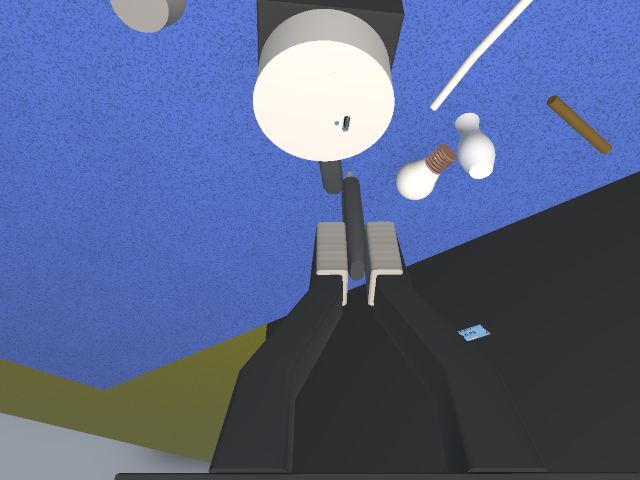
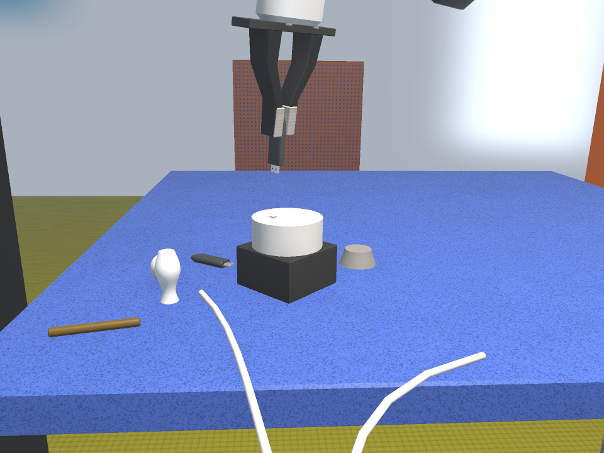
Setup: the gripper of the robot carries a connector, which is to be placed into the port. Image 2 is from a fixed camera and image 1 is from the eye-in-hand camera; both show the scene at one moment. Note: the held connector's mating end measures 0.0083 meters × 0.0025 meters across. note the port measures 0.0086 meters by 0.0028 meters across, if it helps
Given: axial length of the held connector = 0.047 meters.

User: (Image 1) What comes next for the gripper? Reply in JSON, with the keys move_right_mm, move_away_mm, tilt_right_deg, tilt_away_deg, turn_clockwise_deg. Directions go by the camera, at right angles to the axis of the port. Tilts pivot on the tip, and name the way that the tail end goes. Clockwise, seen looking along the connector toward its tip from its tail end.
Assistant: {"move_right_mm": -0.6, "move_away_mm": 3.2, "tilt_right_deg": -2, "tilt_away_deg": 6, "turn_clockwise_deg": 6}
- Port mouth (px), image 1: (346, 123)
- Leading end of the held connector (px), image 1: (349, 179)
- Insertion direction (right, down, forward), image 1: [0.02, -0.79, 0.62]
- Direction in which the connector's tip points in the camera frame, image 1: [-0.01, -0.72, 0.70]
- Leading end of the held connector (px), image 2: (274, 172)
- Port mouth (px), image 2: (272, 217)
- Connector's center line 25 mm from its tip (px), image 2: (276, 142)
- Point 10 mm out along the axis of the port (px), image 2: (272, 205)
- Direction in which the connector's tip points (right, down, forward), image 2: [-0.08, 0.93, 0.36]
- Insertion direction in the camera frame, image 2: [-0.01, 0.96, 0.27]
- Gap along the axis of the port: 38.9 mm
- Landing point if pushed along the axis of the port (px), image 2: (275, 218)
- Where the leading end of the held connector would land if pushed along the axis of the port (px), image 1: (347, 117)

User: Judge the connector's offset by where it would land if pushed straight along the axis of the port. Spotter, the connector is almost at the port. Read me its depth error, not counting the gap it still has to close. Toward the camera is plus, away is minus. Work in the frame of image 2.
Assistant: +2.4 mm

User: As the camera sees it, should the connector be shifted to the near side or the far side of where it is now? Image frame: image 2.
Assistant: the far side

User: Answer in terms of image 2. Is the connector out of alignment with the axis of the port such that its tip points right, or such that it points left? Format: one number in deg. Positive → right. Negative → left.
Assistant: -3.8

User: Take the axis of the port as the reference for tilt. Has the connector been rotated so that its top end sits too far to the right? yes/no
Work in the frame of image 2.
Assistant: yes
